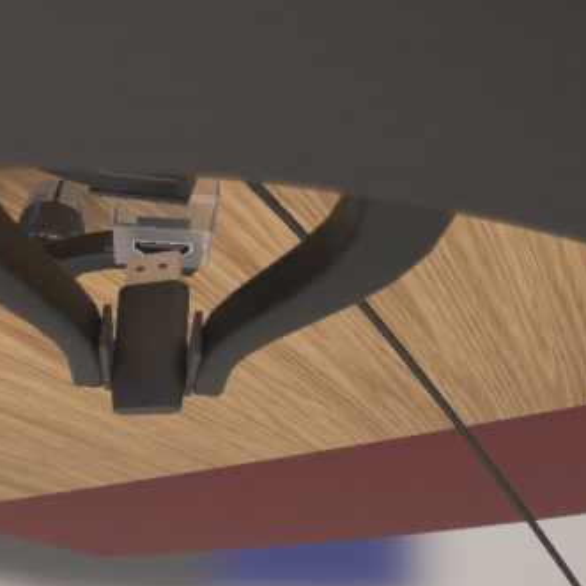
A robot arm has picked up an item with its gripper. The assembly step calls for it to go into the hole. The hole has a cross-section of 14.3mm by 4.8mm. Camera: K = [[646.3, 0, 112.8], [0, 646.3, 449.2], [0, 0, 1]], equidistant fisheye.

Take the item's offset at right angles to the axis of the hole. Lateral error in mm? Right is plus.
-1.6 mm
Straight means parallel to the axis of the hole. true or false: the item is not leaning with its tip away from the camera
true
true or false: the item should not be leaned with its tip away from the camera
false
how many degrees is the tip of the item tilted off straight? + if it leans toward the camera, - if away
+9°
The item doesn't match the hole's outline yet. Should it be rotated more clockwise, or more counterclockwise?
It should be rotated more clockwise.
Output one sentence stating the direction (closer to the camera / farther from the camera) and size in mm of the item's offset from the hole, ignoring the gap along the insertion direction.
The item is 2.2 mm closer to the camera.
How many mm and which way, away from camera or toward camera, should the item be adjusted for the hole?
2.2 mm away from the camera.
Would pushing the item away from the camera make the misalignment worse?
No
